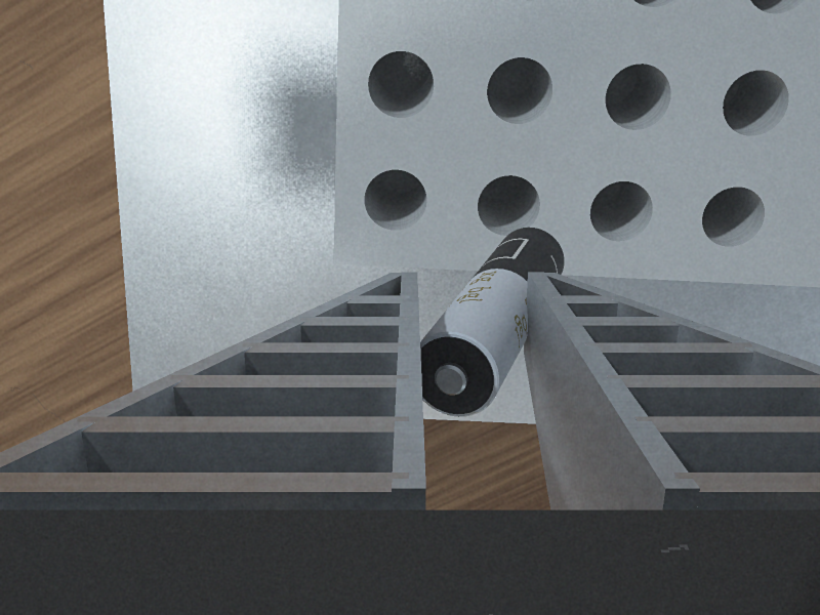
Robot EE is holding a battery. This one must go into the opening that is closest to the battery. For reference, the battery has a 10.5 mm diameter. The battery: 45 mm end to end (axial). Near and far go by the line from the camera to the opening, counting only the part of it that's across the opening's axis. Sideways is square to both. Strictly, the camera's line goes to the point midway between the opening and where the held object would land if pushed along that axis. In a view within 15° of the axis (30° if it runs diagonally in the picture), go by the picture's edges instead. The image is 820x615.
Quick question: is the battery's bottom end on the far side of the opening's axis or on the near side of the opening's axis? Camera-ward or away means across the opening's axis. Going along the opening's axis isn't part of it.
Far side

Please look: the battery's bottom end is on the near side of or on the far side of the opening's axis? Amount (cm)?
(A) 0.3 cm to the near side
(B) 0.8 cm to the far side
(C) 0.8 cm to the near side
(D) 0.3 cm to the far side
D

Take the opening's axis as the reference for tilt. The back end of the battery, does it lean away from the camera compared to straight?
No

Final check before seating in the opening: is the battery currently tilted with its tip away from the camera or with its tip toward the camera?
It is tilted with its tip 8° away from the camera.

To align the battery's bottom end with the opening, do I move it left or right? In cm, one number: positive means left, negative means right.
0.0

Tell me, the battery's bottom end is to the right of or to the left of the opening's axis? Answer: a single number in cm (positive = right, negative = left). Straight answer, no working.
0.0

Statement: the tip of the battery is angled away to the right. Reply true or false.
true

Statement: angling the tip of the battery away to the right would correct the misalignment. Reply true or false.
false

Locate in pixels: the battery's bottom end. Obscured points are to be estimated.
(531, 259)

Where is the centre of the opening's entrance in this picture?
(508, 206)

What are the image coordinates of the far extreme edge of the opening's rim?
(518, 233)

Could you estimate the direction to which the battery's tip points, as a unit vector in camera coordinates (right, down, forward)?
[0.32, -0.35, 0.88]

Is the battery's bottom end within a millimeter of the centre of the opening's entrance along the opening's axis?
No

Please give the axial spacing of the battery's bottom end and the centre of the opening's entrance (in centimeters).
2.1 cm

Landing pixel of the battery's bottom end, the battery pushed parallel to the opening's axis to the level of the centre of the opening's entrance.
(516, 219)
